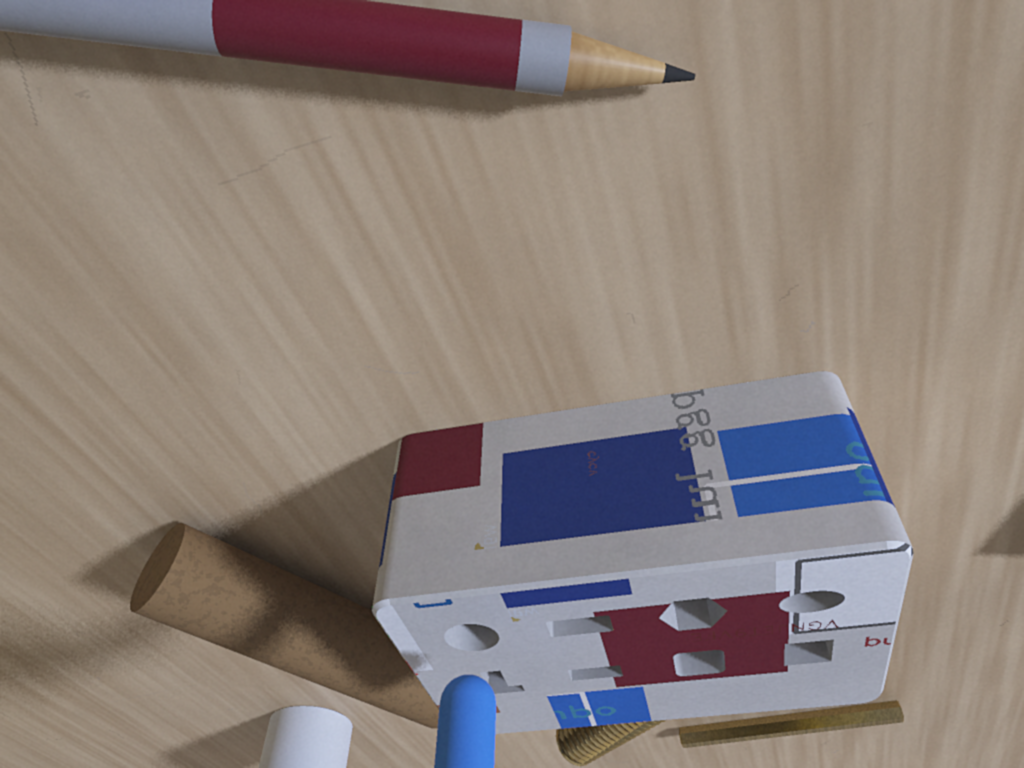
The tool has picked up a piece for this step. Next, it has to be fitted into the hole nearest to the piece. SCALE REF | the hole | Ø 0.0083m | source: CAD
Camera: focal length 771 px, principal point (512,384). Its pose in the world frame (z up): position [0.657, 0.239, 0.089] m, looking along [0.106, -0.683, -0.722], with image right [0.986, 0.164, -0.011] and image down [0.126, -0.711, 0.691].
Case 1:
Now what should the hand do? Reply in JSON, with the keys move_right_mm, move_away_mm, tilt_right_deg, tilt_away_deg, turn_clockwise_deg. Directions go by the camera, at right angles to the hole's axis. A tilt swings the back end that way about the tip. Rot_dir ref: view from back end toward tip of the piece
{"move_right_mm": 0.0, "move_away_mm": 0.0, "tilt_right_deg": 0, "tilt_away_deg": -1, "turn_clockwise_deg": 0}
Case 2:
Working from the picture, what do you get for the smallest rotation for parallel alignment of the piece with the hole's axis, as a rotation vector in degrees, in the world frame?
[-1, 0, 0]
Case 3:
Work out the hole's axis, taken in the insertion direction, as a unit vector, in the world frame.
[0.00, 0.00, -1.00]
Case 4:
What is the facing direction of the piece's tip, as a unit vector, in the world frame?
[0.01, 0.02, -1.00]
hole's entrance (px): (471,637)
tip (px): (469,677)
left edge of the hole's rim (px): (444,636)
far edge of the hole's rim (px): (471,651)
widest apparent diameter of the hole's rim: 55 px
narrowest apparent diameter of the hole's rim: 27 px
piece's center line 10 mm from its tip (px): (465,749)
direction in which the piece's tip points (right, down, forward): [0.02, -0.70, 0.71]
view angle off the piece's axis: 66°
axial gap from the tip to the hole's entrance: 0.6 cm
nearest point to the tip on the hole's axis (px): (469,677)
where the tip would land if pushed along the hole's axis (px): (471,637)
